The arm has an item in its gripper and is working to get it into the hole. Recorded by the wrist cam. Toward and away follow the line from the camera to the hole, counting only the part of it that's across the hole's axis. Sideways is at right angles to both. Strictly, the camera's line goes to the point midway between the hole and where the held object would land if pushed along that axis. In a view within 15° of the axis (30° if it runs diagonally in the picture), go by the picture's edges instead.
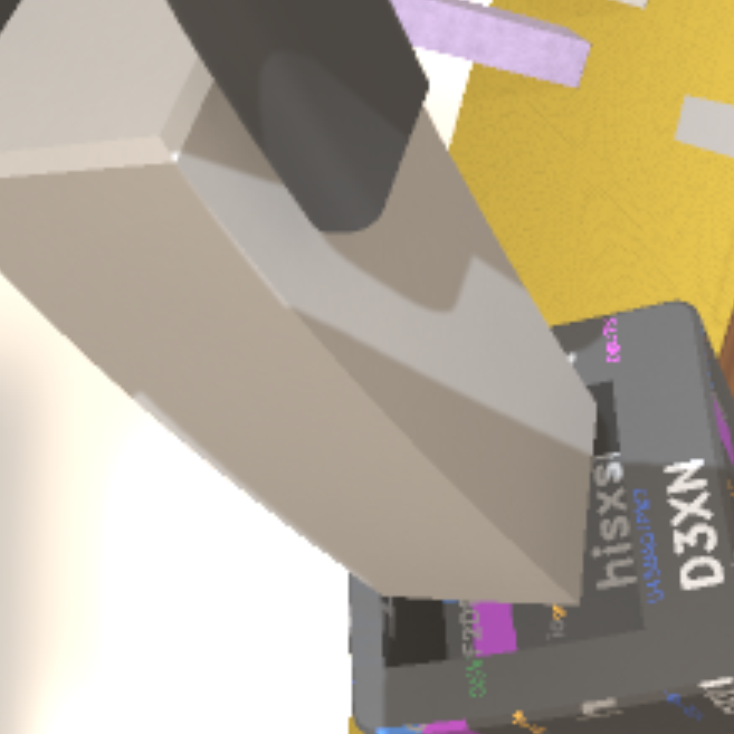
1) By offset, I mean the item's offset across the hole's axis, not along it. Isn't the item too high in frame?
Yes
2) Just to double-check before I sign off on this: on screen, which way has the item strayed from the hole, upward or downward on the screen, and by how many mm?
Upward, 0.9 mm
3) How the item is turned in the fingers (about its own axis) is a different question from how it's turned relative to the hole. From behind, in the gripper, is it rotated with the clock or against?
against
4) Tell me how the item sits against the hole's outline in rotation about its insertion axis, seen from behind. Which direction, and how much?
Clockwise, 11 degrees
